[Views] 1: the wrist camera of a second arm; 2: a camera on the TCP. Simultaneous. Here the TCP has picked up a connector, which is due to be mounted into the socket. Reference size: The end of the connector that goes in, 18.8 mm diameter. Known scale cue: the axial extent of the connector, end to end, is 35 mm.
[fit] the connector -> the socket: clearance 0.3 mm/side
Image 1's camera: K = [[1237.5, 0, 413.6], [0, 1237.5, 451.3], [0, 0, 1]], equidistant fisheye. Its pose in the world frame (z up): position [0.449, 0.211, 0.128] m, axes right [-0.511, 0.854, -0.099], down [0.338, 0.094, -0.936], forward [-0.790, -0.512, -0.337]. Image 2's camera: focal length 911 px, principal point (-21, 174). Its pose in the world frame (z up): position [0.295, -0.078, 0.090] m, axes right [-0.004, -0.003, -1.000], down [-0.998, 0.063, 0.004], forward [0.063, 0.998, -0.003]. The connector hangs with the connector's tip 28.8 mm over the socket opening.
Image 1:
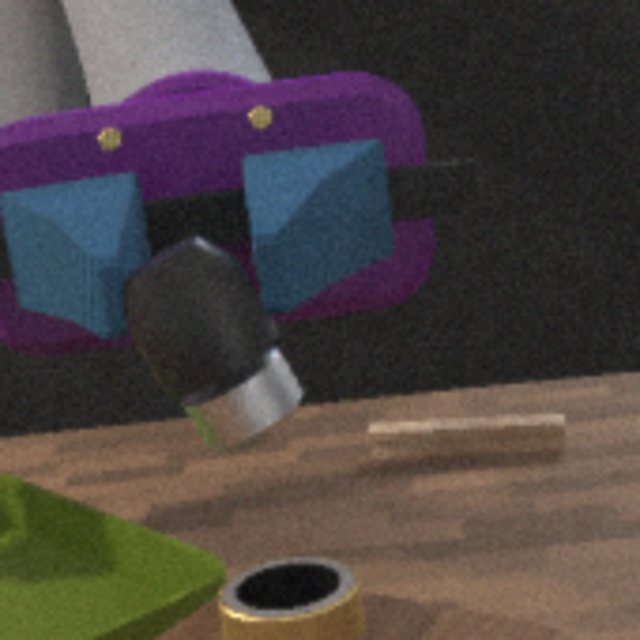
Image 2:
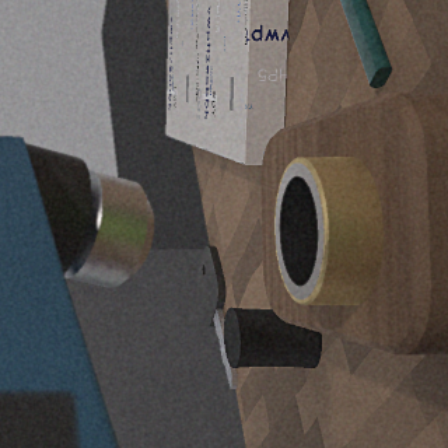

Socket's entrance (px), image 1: (288, 585)
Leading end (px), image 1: (262, 431)
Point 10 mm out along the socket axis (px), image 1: (280, 535)
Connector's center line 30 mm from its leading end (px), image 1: (175, 281)
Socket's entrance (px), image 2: (297, 230)
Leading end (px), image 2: (134, 238)
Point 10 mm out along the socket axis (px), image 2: (240, 231)
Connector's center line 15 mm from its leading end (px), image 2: (56, 218)
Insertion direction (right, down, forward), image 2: [1.00, 0.00, 0.00]
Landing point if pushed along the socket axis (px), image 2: (300, 237)
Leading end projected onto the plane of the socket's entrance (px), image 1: (285, 582)
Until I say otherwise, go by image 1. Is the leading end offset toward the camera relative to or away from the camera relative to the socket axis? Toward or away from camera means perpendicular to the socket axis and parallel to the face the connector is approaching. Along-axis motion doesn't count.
Away
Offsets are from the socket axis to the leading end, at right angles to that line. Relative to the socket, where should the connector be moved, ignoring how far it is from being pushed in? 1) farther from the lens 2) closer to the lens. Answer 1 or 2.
2
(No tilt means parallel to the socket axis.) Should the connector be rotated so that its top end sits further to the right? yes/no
yes
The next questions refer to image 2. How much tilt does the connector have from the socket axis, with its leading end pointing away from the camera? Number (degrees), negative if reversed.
17
